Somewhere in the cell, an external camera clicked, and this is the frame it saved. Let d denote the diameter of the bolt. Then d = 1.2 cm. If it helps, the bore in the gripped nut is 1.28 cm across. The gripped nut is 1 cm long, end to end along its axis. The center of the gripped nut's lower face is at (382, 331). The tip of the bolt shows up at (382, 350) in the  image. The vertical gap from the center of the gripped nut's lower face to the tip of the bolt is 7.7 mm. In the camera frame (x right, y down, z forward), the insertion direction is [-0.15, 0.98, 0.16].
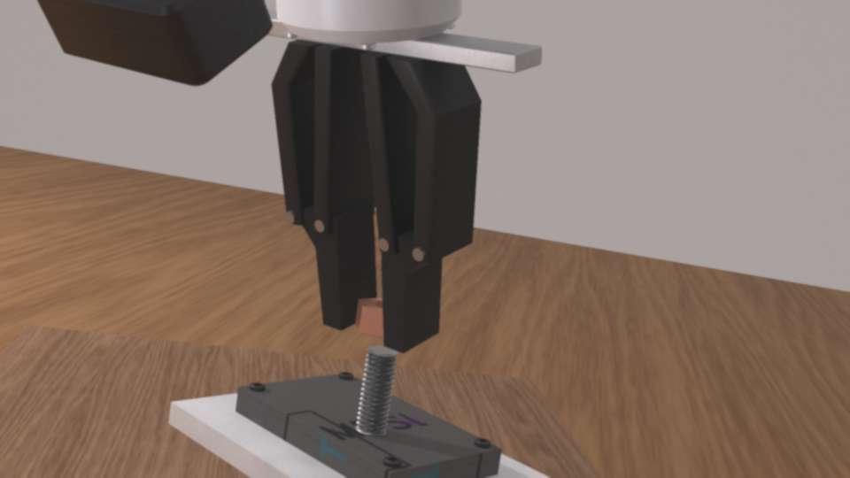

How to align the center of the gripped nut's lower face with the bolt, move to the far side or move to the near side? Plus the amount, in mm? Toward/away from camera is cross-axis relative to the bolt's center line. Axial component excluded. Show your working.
Leading end at (382, 331), bolt at (382, 350)
Gap along the axis ≈ 7.7 mm
Pushed straight on, it lands at (379, 350)
Its miss has a component of 1.2 px to the near side
Scale that way ≈ 0.72 px/mm
Offset = 1.2 / 0.72 = 1.7 mm
Answer: 1.7 mm to the far side

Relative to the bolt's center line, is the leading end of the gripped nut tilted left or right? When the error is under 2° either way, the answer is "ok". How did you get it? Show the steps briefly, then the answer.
Leading end at (382, 331)
10 mm back along its center line: (385, 305)
If it were straight, that would be at (385, 305)
The difference has a component of 0.4 px left
At about 2.68 px/mm, that's 0.4 / 2.68 = 0.1 mm
Its top leans asin(0.1 / 10) = 1° that way, so its leading end points right
Answer: ok

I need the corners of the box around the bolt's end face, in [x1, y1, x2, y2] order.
[367, 345, 397, 354]

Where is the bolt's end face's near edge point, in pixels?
(382, 354)

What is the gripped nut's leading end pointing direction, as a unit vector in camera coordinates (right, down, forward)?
[-0.13, 0.98, 0.16]

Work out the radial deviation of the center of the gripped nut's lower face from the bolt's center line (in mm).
2.1
